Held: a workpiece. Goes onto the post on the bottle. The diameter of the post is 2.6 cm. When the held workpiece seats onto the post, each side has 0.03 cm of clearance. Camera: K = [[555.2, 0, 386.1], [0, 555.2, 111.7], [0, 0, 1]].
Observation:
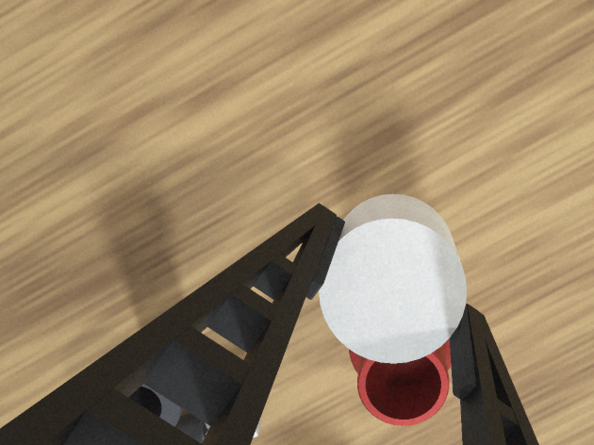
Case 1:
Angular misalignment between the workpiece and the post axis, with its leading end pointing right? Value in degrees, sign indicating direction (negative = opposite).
+0.5

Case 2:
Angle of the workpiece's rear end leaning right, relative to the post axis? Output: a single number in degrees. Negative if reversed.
-0.5

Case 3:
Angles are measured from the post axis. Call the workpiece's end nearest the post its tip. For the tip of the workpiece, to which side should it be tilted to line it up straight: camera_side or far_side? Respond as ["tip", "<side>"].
["tip", "camera_side"]

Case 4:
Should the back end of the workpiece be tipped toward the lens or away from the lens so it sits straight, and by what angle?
Away from the lens, 4.7°

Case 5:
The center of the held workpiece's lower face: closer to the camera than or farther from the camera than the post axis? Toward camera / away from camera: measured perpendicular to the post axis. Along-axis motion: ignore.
closer

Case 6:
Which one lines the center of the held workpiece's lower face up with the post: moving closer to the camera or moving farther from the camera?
farther
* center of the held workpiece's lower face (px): (393, 253)
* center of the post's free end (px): (403, 385)
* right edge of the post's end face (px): (447, 384)
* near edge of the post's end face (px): (402, 343)
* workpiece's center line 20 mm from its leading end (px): (392, 283)
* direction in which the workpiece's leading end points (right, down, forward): [0.02, -0.06, 1.00]
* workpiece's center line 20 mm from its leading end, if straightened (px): (393, 291)
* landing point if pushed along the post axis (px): (393, 234)
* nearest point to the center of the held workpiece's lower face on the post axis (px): (404, 417)
